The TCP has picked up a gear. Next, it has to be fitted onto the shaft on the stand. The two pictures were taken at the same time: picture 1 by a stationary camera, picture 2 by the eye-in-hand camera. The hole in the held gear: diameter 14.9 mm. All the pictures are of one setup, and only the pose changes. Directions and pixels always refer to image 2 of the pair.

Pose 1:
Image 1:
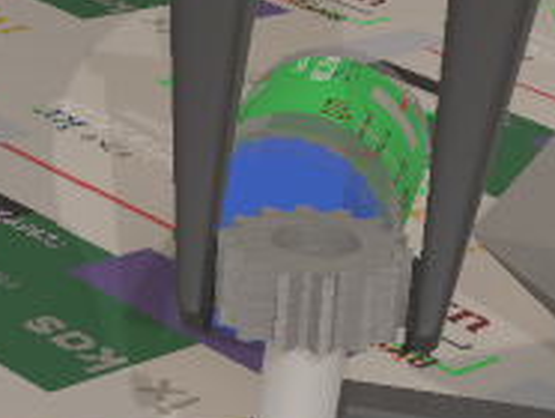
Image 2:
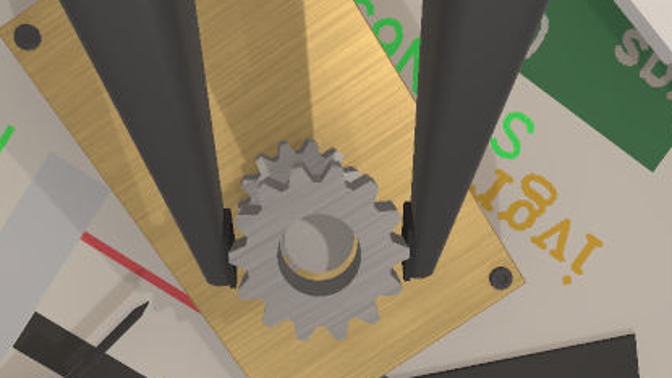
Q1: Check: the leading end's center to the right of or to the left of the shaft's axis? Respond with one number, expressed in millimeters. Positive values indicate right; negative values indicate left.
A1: -0.3
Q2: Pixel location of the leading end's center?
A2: (318, 242)

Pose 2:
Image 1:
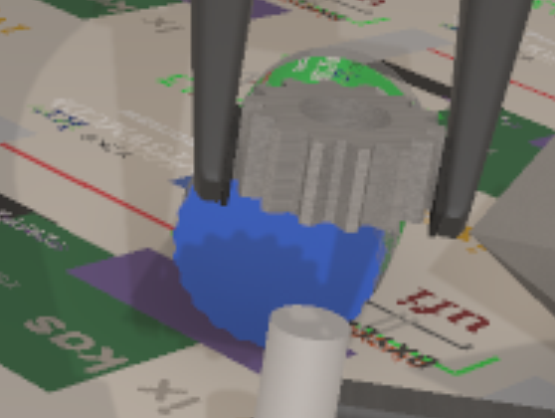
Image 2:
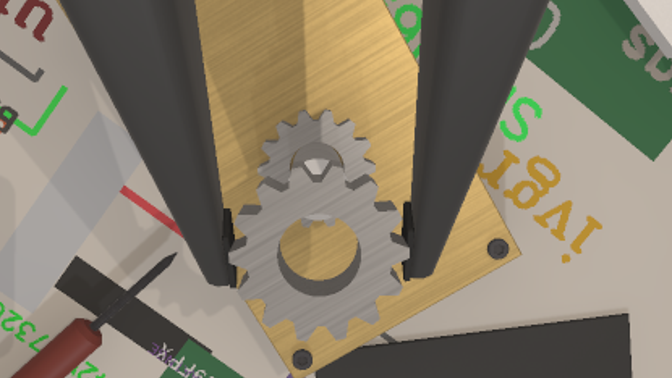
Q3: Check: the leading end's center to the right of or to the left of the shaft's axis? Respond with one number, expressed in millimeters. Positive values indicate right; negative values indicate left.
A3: 0.0
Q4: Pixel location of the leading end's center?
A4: (318, 242)

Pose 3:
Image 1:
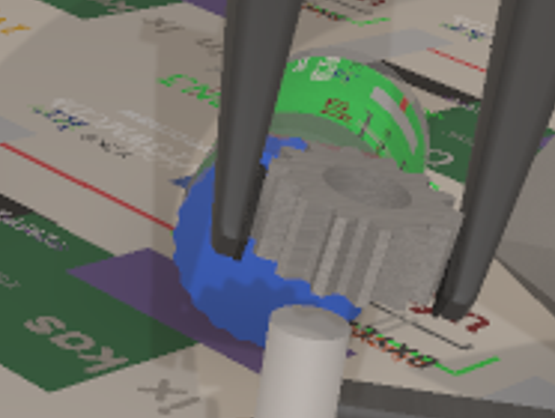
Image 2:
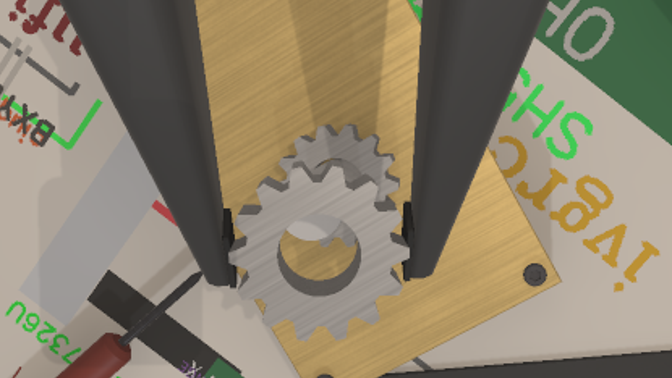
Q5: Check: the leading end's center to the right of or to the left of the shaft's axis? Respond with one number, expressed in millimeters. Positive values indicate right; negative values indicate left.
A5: +3.5
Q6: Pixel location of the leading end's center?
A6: (318, 242)

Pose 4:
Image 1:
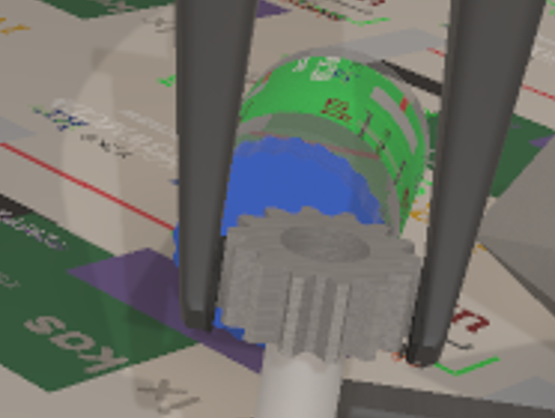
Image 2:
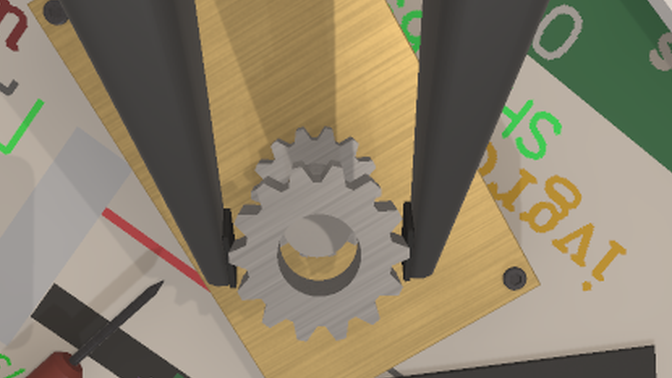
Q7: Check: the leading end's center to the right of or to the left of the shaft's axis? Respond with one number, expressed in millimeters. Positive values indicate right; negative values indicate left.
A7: +0.3
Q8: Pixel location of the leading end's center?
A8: (318, 242)

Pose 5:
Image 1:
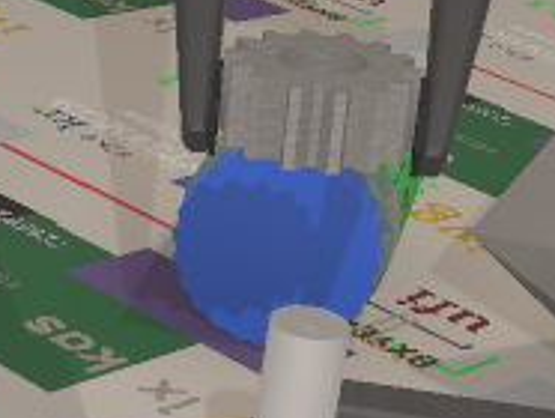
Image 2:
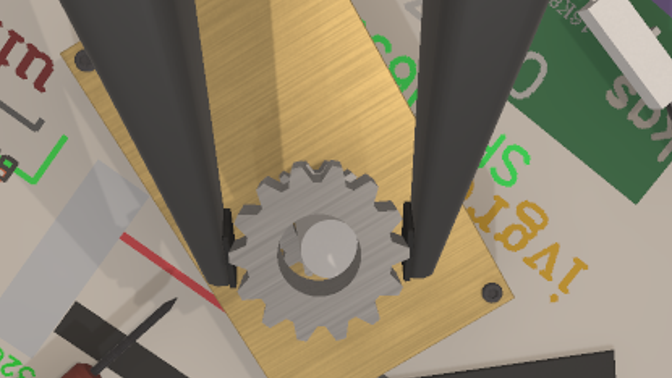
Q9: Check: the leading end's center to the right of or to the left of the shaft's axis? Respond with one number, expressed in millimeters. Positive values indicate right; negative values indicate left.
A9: -4.3
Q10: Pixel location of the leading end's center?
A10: (318, 242)
